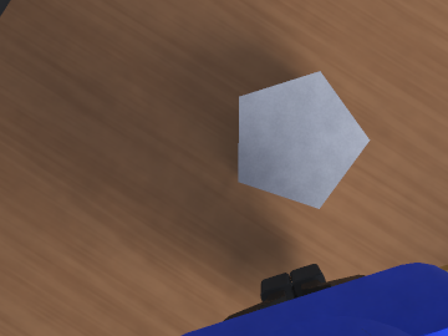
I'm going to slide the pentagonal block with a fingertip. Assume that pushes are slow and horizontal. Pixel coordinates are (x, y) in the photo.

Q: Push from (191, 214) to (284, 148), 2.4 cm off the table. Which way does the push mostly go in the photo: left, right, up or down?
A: right

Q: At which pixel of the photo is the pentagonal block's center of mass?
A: (295, 142)

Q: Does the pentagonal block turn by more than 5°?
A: No
